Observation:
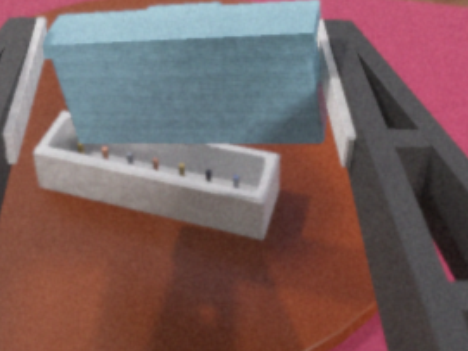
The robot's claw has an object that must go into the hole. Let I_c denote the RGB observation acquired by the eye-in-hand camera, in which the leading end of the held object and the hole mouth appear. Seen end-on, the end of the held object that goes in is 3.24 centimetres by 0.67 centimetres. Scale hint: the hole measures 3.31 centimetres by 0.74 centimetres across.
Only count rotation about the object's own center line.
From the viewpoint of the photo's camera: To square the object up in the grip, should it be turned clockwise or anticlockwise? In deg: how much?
anticlockwise, 14°
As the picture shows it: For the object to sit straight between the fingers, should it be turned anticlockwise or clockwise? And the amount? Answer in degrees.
anticlockwise, 14°
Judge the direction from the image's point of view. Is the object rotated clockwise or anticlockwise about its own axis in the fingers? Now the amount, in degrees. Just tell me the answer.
clockwise, 14°
